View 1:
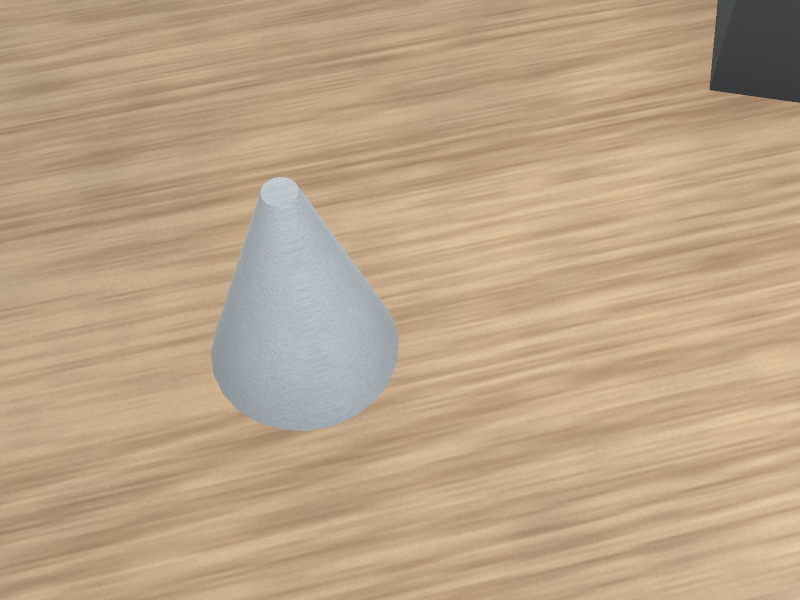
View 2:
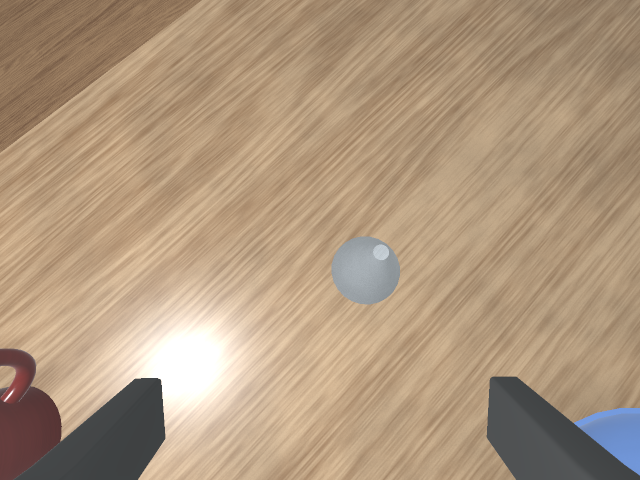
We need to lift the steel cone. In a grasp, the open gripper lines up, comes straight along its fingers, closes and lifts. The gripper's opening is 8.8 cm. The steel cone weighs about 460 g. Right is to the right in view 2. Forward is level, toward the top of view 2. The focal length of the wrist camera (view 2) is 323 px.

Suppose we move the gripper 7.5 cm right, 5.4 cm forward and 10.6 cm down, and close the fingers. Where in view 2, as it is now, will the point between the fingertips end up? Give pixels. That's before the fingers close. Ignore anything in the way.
[443, 267]

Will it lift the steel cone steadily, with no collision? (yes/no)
no

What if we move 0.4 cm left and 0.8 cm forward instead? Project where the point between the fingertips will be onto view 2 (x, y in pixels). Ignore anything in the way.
[309, 376]

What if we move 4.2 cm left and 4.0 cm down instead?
[219, 380]

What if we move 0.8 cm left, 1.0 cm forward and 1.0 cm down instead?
[300, 365]
